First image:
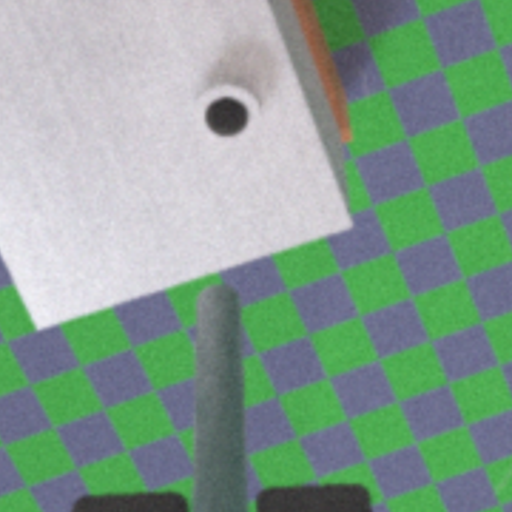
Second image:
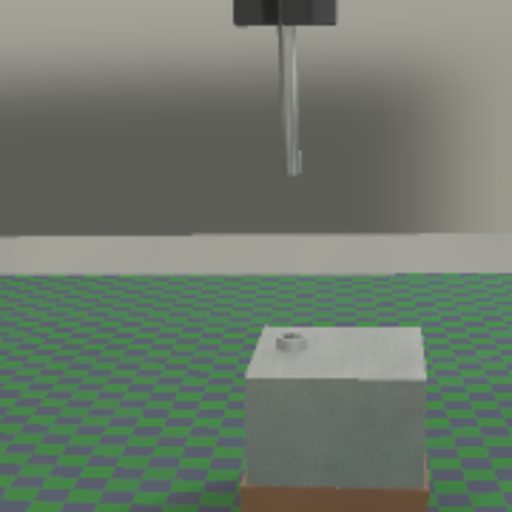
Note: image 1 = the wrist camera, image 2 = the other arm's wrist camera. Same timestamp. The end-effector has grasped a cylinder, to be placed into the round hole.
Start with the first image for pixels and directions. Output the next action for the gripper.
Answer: It's lined up and straight, so push it straight in.
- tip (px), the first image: [219, 303]
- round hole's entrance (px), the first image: [226, 117]
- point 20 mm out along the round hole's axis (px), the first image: [224, 194]
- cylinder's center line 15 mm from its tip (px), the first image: [219, 399]
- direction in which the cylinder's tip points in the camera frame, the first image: [-0.10, -0.37, 0.92]
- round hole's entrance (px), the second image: [292, 336]
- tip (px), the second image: [291, 174]
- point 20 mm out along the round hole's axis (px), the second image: [291, 259]
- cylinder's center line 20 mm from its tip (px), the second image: [288, 93]
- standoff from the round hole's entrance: 41.6 mm
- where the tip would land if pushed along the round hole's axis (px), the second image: [293, 335]
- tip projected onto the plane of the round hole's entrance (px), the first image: [225, 119]
